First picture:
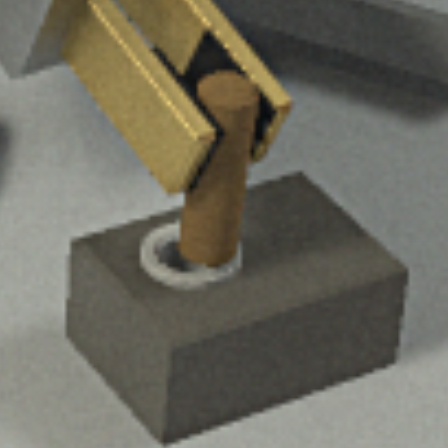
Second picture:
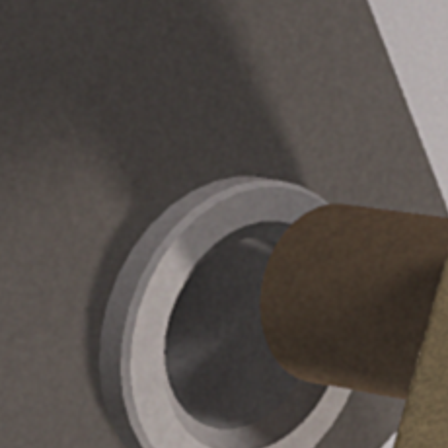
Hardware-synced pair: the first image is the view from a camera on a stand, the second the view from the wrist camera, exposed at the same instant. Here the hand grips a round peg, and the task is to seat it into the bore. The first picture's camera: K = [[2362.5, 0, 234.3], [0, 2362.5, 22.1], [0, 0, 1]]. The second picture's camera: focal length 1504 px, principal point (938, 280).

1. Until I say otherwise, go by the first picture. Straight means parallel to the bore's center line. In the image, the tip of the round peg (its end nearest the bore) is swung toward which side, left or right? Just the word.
left
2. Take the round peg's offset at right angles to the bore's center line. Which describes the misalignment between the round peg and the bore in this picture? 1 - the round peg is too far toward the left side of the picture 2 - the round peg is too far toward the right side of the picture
2
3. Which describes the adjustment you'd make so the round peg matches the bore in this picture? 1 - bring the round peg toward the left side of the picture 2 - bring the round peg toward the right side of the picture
1
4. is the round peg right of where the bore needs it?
yes
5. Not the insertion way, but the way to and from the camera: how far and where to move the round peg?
3 mm farther from the camera
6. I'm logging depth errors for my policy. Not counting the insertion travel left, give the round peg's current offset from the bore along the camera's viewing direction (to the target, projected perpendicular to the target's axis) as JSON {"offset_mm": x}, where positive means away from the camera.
{"offset_mm": -3}
